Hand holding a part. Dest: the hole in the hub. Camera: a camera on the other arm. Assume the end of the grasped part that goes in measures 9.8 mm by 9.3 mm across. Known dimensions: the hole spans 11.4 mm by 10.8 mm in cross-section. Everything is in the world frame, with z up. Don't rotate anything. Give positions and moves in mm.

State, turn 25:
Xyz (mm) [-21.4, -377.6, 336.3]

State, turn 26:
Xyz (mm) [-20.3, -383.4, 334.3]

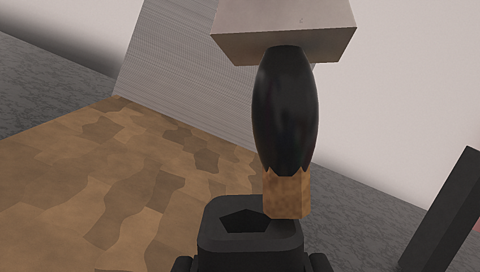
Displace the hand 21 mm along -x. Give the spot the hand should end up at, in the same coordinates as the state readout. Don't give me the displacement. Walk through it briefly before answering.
Now at [-20.3, -383.4, 334.3]
Move by [-21.0, 0.0, 0.0]
x: -20.3 - 21.0 = -41.3
y: -383.4 + 0.0 = -383.4
z: 334.3 + 0.0 = 334.3
Answer: [-41.3, -383.4, 334.3]
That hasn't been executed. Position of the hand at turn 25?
[-21.4, -377.6, 336.3]
